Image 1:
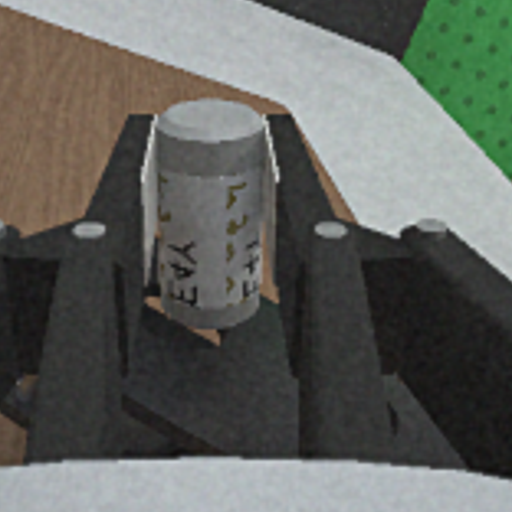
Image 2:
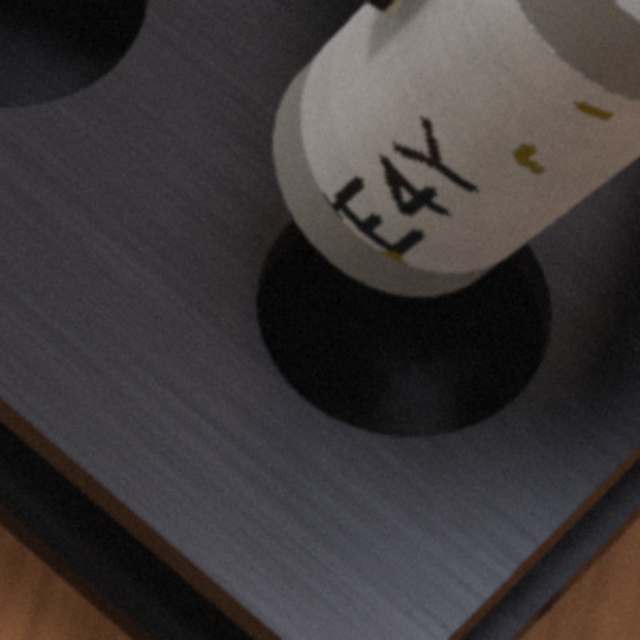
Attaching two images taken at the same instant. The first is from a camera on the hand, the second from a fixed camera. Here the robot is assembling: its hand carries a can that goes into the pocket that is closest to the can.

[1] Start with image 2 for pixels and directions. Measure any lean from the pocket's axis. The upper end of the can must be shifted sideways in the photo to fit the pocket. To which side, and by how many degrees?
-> Left, 22°

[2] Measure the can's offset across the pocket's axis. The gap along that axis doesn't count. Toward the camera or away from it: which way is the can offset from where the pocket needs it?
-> Away

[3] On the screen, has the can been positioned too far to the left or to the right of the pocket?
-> It has been positioned too far to the left.

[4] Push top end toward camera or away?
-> away

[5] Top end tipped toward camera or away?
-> toward
